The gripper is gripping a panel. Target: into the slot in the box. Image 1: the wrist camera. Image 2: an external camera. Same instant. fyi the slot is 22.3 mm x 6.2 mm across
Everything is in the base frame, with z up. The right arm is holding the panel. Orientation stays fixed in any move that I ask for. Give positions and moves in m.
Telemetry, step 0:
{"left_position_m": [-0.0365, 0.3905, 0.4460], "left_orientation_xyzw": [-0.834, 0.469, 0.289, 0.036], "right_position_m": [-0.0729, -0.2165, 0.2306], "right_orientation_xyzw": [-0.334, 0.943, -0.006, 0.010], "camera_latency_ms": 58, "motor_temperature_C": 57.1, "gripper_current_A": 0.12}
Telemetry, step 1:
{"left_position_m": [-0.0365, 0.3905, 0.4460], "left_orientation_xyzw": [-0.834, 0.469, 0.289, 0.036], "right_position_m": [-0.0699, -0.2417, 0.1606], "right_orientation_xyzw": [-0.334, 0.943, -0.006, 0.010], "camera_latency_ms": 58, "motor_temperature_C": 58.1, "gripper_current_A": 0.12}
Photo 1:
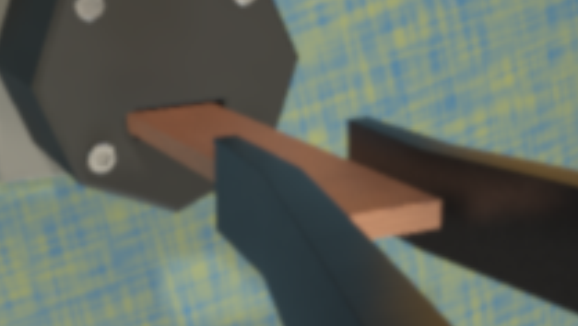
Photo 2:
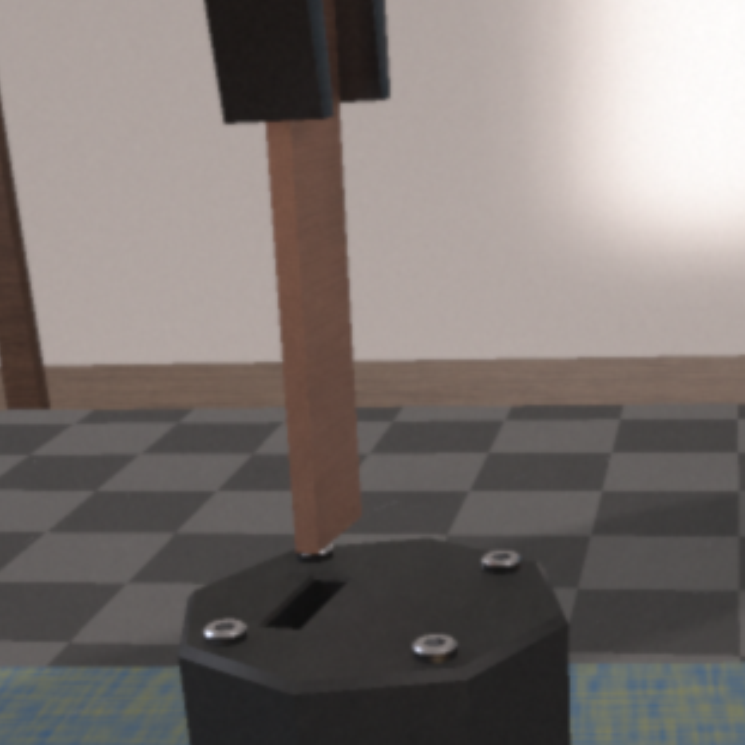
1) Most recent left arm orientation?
[-0.834, 0.469, 0.289, 0.036]
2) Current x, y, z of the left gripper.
[-0.0365, 0.3905, 0.4460]
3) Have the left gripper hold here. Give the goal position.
[-0.0365, 0.3905, 0.4460]
